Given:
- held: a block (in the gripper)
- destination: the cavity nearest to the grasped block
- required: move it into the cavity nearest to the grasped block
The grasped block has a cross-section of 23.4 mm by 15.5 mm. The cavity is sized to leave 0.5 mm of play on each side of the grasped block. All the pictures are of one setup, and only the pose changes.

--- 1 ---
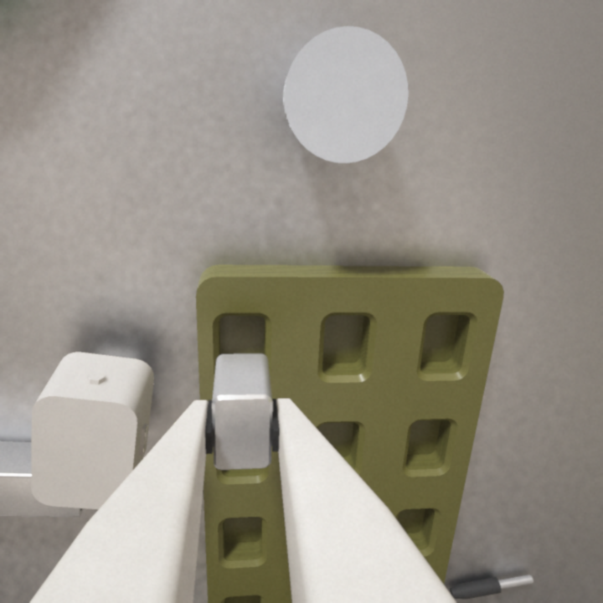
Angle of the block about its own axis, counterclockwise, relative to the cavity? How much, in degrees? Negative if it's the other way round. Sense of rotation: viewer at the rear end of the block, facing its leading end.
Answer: 0
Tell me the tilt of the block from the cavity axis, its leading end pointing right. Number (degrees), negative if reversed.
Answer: 0
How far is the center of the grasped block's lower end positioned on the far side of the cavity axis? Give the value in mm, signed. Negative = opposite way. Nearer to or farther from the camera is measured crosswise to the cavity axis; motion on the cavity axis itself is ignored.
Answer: 0.0
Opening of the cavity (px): [242, 349]

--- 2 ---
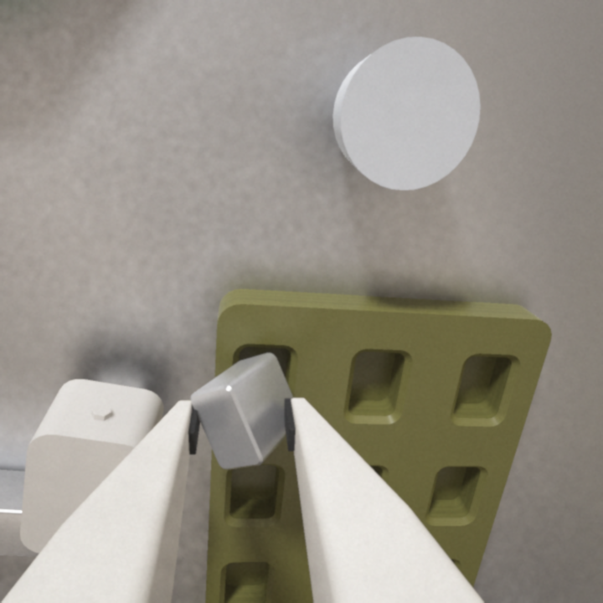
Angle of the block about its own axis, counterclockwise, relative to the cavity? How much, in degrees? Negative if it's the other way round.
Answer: 31
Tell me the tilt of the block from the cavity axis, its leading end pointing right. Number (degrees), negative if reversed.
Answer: 32
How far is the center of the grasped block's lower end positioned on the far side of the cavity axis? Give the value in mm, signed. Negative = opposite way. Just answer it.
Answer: -1.8
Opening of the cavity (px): [263, 384]

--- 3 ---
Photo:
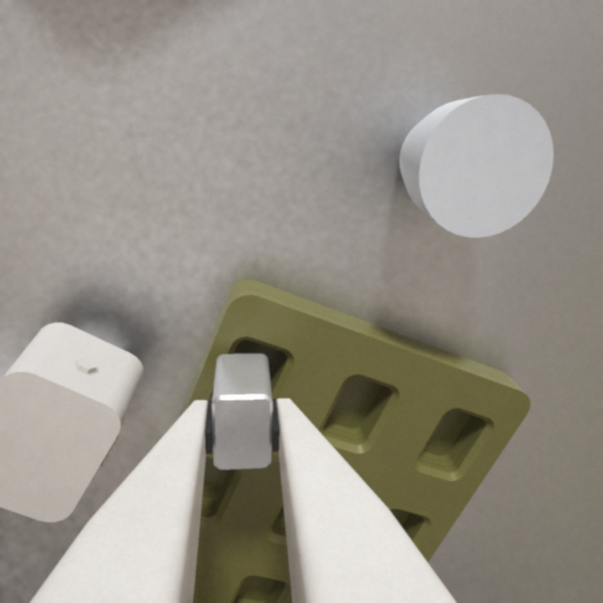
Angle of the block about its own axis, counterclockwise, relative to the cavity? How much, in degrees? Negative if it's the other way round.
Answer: 21
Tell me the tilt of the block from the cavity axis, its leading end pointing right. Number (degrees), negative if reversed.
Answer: 0
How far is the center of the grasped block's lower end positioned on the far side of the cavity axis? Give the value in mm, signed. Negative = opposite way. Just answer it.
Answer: 0.4
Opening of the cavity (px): [251, 381]

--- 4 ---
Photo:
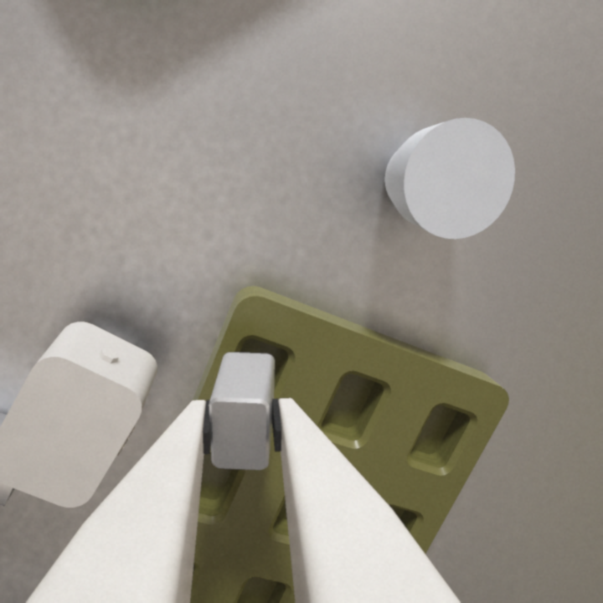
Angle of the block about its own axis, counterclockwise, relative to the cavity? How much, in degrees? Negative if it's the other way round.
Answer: 22
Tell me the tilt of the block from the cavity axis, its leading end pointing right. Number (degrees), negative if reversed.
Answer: 10
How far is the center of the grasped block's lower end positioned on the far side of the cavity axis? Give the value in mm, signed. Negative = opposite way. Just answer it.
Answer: -4.9
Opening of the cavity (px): [256, 378]
